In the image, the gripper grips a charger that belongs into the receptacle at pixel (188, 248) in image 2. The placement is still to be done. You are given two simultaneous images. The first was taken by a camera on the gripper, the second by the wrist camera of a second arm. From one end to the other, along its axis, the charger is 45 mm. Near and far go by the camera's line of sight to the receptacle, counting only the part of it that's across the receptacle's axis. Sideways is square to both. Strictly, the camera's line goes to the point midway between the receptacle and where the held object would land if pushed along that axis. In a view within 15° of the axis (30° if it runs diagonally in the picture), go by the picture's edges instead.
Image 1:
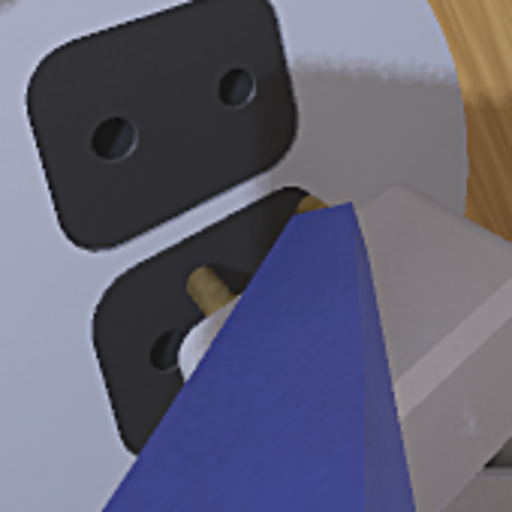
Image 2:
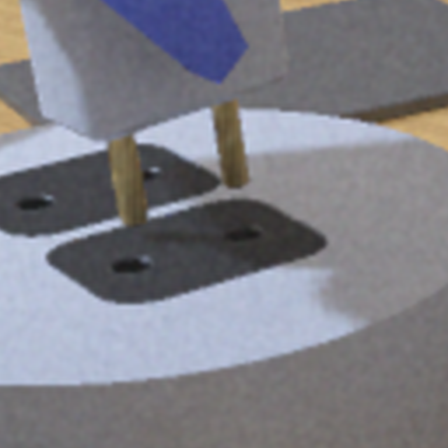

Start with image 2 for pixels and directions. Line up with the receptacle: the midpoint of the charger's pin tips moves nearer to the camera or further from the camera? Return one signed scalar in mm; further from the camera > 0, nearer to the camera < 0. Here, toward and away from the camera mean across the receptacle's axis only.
-12.0
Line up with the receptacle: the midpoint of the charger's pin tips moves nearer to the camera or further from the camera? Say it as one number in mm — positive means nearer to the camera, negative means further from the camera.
12.0
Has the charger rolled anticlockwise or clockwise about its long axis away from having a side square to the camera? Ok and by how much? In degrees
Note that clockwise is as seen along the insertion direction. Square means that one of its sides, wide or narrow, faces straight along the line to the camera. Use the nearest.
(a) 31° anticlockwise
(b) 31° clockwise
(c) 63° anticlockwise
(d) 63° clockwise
a
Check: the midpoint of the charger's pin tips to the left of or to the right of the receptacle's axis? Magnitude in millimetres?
0.8 mm right
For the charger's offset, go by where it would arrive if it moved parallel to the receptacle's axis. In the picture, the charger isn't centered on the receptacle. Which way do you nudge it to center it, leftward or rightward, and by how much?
Leftward, 0.8 mm
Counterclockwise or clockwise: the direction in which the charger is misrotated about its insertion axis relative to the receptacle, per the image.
counterclockwise
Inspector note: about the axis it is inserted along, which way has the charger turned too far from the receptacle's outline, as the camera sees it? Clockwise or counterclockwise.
counterclockwise
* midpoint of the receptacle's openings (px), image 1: [228, 314]
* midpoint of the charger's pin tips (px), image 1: [255, 242]
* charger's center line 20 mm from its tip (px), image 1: [325, 307]
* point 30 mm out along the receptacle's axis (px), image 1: [340, 432]
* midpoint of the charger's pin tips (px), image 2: [186, 203]
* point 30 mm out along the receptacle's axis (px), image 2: [161, 60]
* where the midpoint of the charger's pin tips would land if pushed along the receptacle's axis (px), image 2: [189, 219]
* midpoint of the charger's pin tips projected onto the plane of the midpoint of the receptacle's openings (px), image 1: [247, 235]
